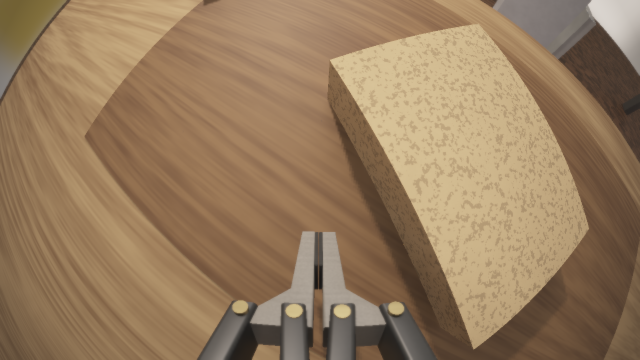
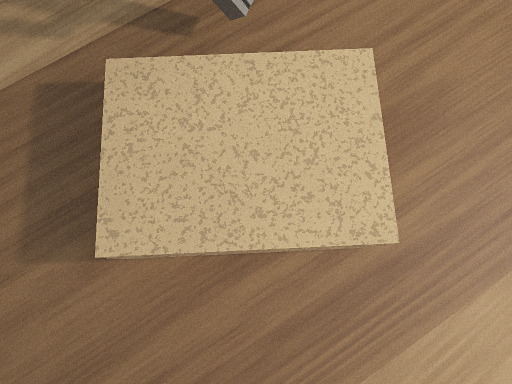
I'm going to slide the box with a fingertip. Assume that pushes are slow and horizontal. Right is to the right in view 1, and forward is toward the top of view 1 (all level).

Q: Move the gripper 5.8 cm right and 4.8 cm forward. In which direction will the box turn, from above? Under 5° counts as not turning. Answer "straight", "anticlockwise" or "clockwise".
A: clockwise

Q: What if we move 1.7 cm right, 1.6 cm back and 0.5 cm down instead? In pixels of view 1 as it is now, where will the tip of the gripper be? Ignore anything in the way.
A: (357, 279)
